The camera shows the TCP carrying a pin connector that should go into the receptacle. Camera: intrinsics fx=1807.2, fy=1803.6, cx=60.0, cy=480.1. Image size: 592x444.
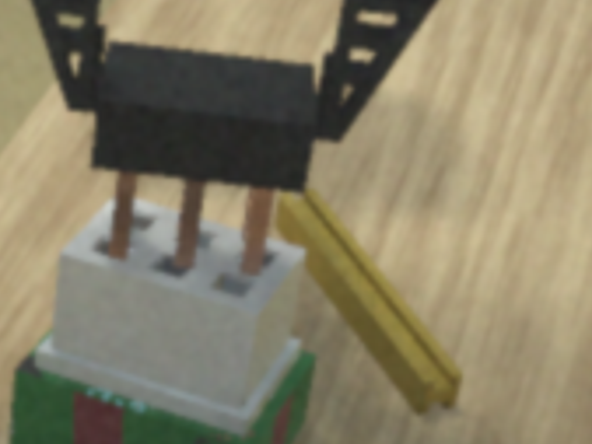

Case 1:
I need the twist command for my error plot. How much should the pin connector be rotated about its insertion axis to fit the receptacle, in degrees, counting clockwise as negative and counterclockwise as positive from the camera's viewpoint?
-19.6°

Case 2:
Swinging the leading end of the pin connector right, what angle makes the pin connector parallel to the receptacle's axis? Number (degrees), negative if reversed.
0.0

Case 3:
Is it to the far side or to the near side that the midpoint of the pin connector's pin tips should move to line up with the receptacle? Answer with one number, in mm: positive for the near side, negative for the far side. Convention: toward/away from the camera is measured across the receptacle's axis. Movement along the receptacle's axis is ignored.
0.2
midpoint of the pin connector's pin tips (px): (185, 245)
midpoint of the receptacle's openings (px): (184, 251)
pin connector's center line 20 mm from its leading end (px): (199, 147)
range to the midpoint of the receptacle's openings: 33.5 cm
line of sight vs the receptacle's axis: 60.1 deg
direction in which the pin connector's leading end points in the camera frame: [-0.08, 0.79, 0.61]
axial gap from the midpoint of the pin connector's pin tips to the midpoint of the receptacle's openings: 1.1 mm
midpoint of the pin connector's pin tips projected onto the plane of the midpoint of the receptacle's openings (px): (184, 250)
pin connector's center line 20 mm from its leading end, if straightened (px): (199, 147)
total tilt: 0.0 deg
